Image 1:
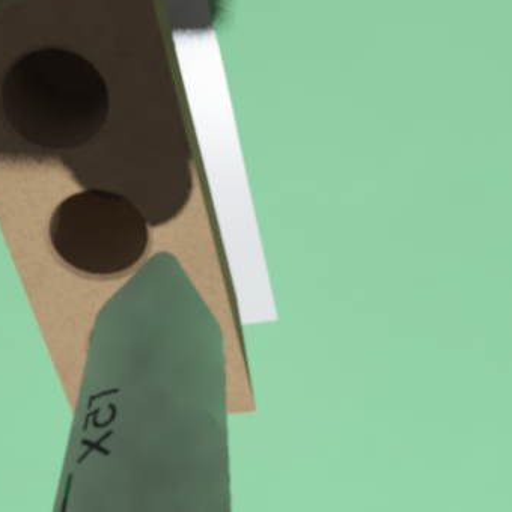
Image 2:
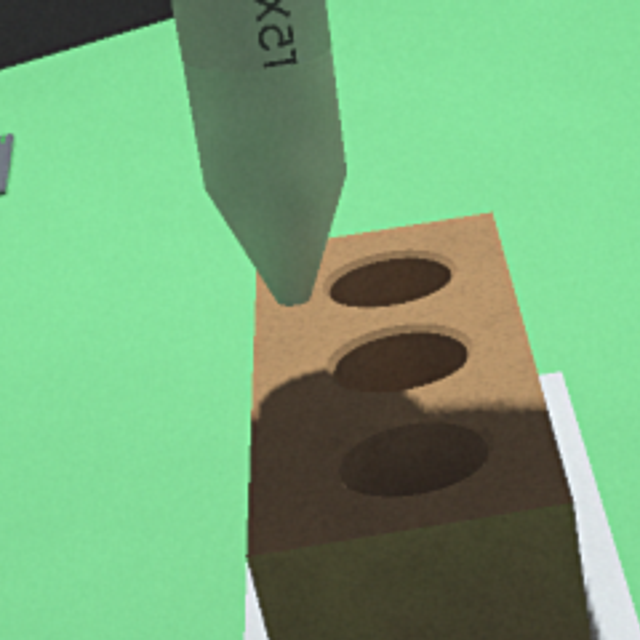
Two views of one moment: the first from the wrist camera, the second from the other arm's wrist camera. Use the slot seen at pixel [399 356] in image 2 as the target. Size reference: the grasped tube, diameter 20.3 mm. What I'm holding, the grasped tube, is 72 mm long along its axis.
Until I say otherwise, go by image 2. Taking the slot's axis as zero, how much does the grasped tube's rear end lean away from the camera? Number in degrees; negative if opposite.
1
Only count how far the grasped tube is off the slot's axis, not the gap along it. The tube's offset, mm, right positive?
-13.9 mm
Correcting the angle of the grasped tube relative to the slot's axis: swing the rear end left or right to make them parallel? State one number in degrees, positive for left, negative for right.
4
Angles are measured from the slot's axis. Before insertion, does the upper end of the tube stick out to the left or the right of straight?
right
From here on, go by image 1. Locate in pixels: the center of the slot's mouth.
(97, 236)
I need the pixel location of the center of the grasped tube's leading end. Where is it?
(164, 262)
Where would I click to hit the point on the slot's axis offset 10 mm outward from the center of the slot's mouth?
(92, 266)
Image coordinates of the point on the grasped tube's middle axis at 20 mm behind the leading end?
(156, 347)
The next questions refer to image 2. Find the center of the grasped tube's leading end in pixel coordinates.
(293, 299)
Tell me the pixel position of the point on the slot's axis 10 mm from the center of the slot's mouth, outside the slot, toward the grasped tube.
(388, 296)
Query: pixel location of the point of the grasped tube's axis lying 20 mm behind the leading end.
(273, 166)
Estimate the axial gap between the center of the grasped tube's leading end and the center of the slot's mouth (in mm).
11.8
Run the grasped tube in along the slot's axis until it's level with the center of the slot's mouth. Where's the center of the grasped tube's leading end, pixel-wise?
(309, 370)
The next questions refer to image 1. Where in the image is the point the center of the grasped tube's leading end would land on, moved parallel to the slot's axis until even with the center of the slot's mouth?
(164, 226)
